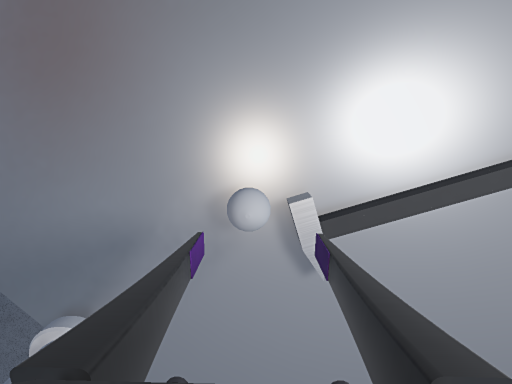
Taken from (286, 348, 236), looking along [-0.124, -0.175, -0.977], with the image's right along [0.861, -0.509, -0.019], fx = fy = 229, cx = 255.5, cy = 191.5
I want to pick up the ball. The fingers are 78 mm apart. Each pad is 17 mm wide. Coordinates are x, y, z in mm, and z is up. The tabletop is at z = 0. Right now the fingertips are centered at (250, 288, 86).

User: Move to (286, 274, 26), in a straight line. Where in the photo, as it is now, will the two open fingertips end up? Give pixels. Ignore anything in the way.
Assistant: (258, 210) and (340, 211)

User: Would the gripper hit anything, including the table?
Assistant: Yes.
